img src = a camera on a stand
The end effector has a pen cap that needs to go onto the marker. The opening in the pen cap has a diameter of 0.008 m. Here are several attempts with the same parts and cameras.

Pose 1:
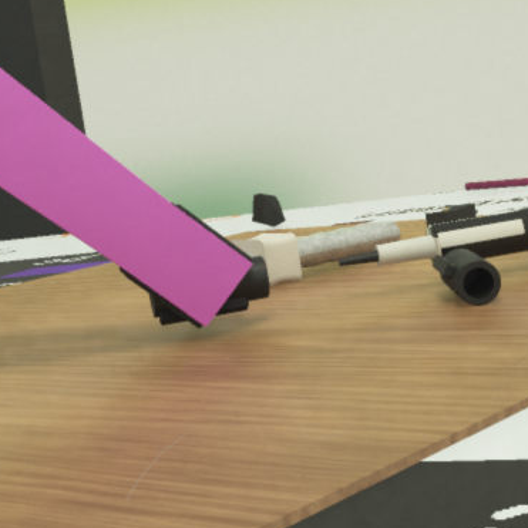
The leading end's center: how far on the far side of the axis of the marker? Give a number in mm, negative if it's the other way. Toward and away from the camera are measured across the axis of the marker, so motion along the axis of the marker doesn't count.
-3.1
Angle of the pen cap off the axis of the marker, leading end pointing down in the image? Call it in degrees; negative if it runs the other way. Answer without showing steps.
0
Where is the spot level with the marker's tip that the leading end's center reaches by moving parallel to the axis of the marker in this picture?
[342, 262]

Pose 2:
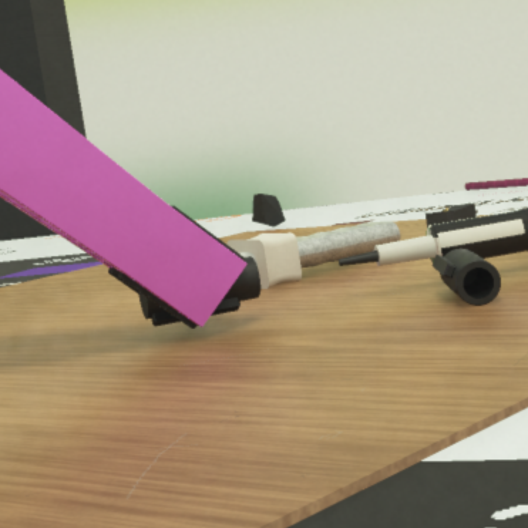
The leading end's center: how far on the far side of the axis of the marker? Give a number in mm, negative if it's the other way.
0.3
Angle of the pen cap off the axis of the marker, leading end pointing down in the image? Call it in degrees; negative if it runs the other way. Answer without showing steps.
-1
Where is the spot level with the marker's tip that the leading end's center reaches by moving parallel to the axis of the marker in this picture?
[339, 262]

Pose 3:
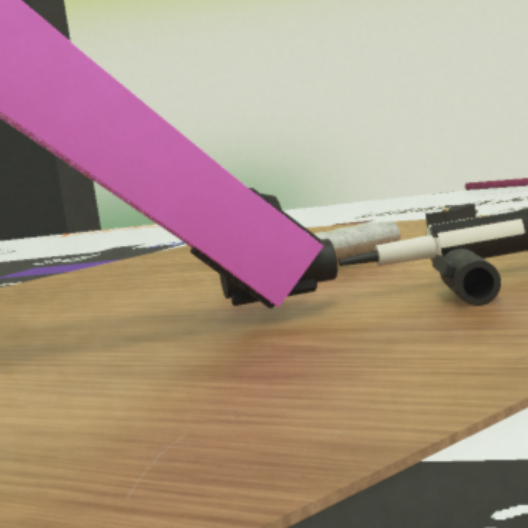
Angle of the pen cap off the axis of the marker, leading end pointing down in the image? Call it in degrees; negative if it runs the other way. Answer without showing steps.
0
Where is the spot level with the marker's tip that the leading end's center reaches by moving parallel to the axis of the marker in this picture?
[338, 257]
